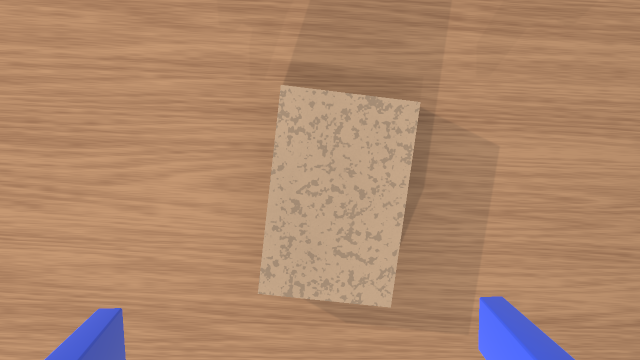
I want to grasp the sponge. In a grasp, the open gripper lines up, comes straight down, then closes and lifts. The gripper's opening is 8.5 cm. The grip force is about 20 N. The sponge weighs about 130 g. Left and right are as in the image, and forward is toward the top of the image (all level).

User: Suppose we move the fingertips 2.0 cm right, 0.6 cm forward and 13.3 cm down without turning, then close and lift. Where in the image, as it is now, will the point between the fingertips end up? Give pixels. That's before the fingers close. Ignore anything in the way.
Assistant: (342, 202)

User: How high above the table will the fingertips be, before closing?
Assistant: 2.3 cm

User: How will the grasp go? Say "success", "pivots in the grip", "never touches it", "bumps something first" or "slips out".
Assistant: success

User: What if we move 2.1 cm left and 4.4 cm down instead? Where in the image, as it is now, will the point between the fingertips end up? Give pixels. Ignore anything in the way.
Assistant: (236, 274)

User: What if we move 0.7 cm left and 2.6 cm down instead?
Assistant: (278, 293)
